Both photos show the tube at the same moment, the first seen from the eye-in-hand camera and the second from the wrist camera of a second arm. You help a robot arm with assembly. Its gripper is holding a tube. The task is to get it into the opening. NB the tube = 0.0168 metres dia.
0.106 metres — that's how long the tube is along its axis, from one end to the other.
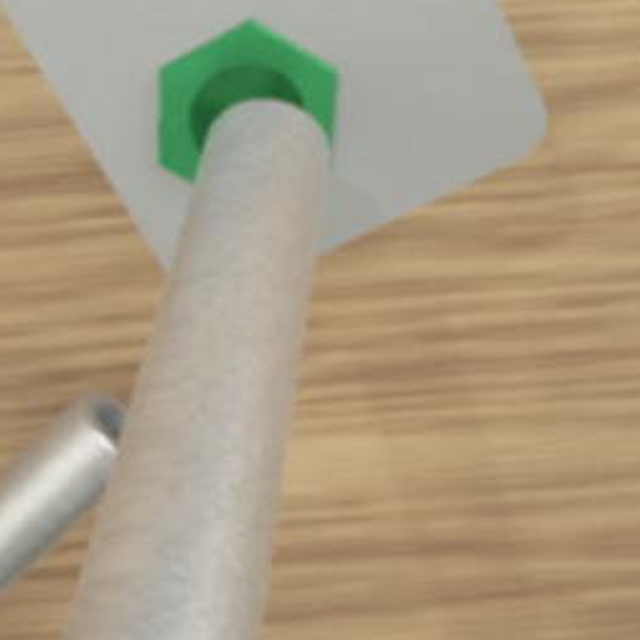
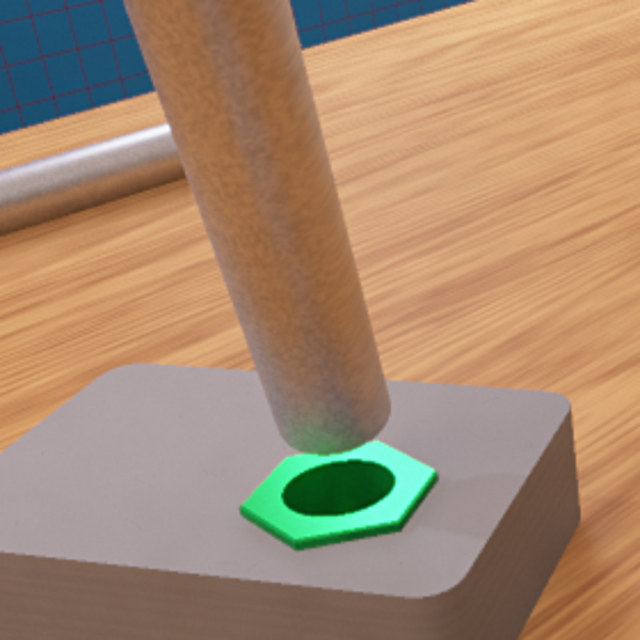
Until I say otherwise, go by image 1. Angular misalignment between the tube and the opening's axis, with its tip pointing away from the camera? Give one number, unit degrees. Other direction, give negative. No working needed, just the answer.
-10

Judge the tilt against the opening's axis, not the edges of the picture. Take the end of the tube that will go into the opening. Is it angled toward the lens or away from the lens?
Toward the lens

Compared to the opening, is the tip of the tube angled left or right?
Right.

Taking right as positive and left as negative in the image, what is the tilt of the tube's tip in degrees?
17°
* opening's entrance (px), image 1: (247, 120)
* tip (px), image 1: (267, 151)
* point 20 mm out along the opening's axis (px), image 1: (263, 173)
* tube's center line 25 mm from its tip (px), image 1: (241, 272)
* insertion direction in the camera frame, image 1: [0.02, -0.37, 0.93]
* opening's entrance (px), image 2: (339, 487)
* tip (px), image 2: (333, 412)
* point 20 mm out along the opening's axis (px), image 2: (315, 365)
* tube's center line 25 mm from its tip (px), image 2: (294, 282)
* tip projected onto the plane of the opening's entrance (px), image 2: (347, 483)
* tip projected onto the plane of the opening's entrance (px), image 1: (257, 120)

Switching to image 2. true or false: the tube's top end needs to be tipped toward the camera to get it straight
false

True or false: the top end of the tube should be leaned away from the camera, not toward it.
True
